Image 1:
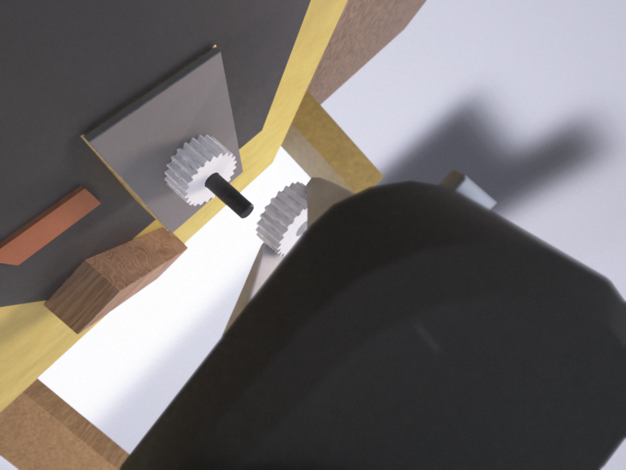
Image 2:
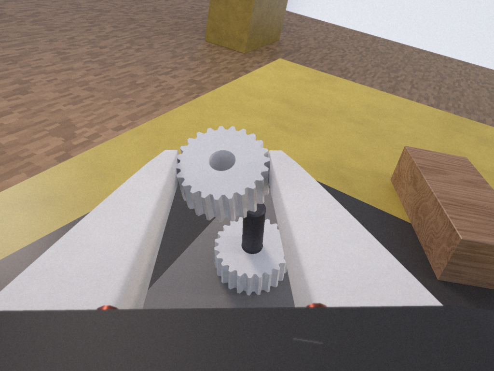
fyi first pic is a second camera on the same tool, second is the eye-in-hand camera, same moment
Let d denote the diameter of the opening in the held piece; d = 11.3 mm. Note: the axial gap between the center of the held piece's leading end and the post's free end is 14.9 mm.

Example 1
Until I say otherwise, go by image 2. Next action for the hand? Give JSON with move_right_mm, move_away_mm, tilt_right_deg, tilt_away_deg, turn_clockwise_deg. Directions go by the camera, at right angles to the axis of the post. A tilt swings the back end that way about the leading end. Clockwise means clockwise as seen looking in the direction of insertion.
{"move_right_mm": 13.7, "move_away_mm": -0.1, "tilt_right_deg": 4, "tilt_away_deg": 8, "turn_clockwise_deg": 0}
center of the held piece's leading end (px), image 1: [280, 210]
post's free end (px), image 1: [248, 212]
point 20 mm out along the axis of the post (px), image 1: [273, 234]
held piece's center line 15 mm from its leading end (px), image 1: [300, 226]
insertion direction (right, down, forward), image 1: [-0.75, -0.65, 0.14]
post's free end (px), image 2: [254, 207]
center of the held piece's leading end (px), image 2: [225, 184]
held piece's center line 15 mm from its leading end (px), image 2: [222, 163]
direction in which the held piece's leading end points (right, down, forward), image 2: [0.04, 0.59, 0.80]
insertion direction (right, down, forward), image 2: [-0.03, 0.69, 0.72]
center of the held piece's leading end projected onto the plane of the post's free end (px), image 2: [225, 206]
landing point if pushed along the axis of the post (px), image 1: [261, 194]
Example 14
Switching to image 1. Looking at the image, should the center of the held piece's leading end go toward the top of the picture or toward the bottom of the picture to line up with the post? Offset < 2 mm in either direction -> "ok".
down
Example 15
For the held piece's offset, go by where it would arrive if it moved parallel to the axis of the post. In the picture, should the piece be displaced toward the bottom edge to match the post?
Yes
